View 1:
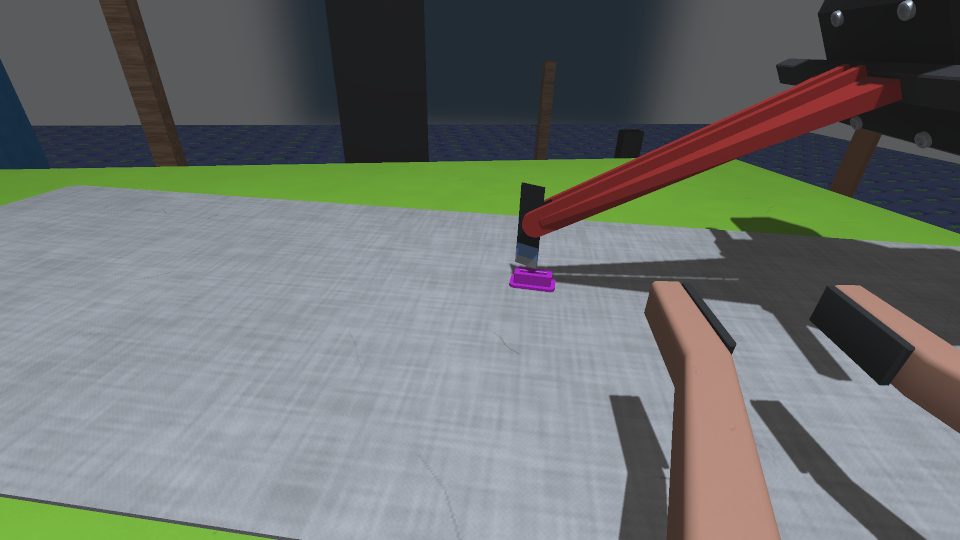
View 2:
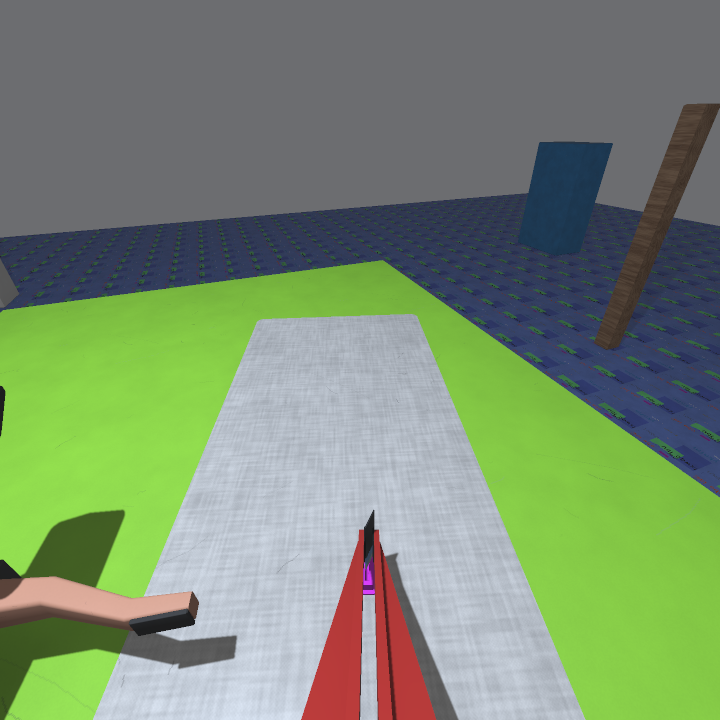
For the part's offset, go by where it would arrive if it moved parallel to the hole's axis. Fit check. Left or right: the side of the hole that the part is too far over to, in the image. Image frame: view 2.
Right
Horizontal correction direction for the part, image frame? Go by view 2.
left
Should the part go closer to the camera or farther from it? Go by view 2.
Closer
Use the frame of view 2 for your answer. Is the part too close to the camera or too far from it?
Too far
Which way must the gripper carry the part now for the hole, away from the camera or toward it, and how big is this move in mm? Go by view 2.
Toward the camera, 3.8 mm.
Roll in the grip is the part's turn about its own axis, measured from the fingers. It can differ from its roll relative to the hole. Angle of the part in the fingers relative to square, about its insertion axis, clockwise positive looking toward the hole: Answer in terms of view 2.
+24°
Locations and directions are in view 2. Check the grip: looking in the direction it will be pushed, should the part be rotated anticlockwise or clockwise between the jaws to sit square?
It should be rotated anticlockwise between the jaws.
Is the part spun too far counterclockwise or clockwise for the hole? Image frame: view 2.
Clockwise
